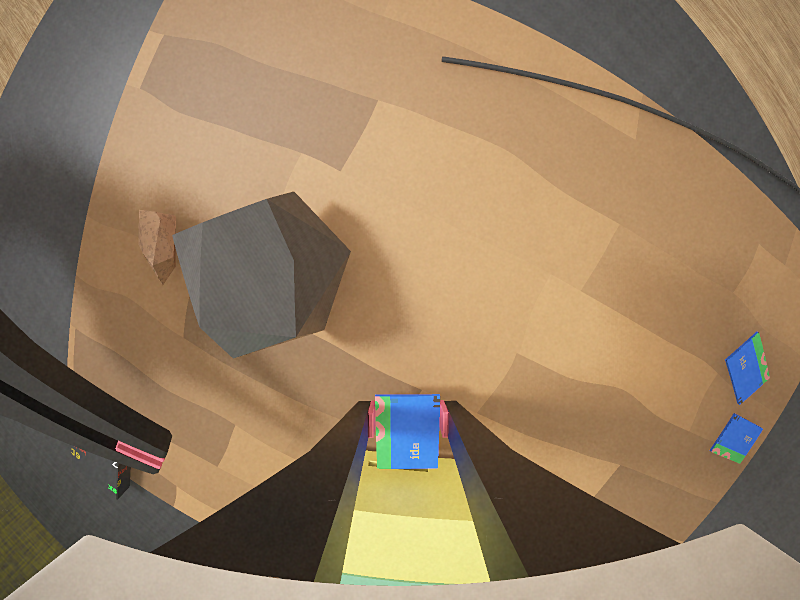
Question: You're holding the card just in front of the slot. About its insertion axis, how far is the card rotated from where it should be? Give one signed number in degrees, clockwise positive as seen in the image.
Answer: -5°
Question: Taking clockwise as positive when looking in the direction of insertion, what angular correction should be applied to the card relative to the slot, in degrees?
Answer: 5°
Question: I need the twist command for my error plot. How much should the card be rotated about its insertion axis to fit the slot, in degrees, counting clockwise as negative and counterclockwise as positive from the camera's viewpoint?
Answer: -5°
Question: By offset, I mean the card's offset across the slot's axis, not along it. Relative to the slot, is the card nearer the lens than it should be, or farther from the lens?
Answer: Nearer
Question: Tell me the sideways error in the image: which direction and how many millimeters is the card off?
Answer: Right, 3.7 mm
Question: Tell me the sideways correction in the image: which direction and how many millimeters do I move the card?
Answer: Left, 3.7 mm
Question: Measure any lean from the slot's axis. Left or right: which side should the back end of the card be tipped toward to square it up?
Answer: Right
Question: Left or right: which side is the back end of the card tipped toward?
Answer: Left
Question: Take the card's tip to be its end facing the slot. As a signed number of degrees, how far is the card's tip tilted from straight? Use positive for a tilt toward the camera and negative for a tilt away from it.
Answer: +4°
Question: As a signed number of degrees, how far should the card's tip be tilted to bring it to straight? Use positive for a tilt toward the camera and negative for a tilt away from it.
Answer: -4°
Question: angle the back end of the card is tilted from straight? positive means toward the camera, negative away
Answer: -4°
